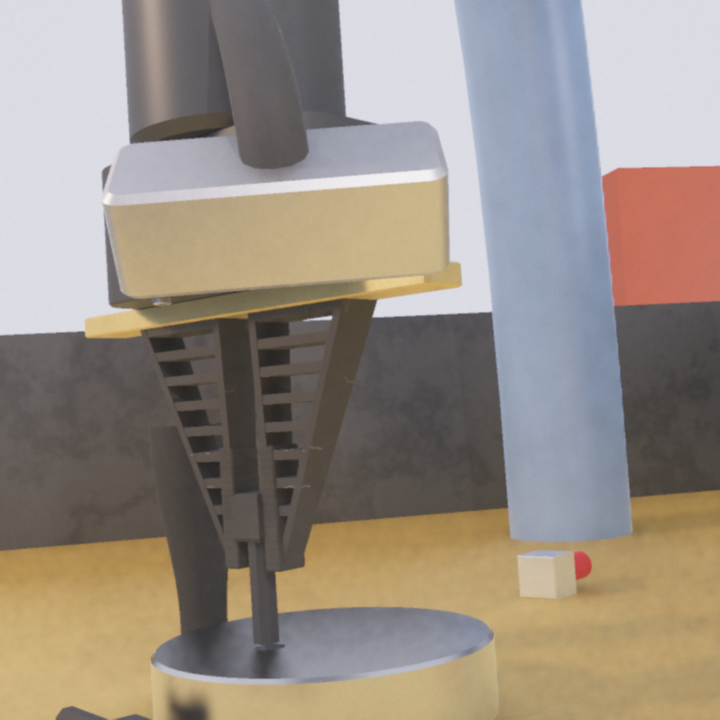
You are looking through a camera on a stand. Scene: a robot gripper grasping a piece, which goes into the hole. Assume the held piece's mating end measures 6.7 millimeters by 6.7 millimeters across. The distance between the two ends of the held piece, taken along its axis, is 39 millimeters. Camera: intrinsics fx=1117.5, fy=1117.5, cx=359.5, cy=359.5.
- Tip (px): (266, 641)
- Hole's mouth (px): (270, 647)
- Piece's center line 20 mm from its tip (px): (262, 564)
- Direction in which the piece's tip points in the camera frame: [0.06, 1.00, -0.05]
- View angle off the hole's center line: 78.6°
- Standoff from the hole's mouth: 1.2 mm
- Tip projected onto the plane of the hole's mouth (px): (267, 646)
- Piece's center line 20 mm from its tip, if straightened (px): (262, 564)
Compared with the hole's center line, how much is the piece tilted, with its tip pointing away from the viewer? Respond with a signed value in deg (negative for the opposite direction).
0.0
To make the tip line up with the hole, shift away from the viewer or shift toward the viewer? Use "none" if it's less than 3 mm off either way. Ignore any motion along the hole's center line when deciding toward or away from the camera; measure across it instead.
none
